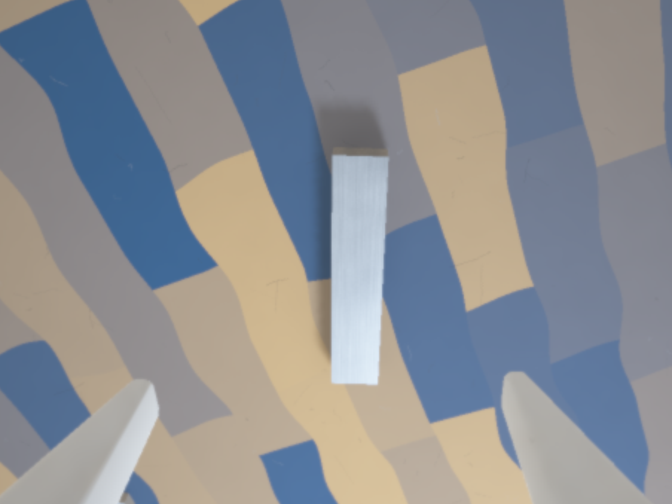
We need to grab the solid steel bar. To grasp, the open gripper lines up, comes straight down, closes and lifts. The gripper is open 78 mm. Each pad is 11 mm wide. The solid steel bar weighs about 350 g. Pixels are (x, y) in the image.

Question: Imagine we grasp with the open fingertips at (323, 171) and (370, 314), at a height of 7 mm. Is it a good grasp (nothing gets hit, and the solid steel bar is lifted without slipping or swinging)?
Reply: No
